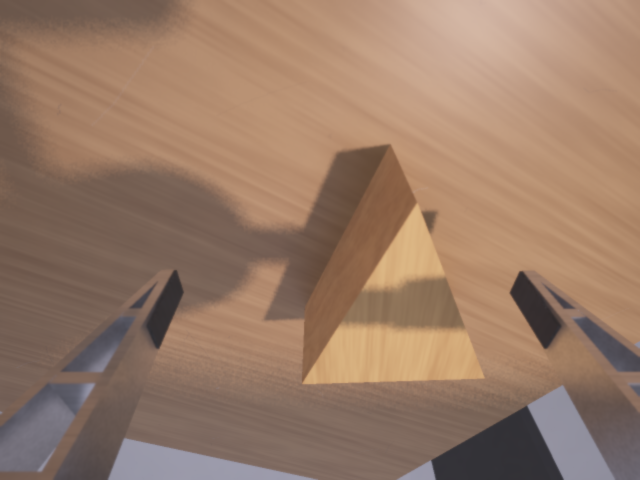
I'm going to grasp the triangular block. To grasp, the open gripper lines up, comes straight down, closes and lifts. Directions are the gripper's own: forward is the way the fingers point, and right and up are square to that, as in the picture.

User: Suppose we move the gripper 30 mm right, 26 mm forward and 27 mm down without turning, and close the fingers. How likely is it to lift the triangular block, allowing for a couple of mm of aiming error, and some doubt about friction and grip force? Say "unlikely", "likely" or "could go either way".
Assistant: could go either way

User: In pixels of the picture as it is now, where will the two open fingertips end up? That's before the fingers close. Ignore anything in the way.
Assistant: [285, 284] and [534, 284]
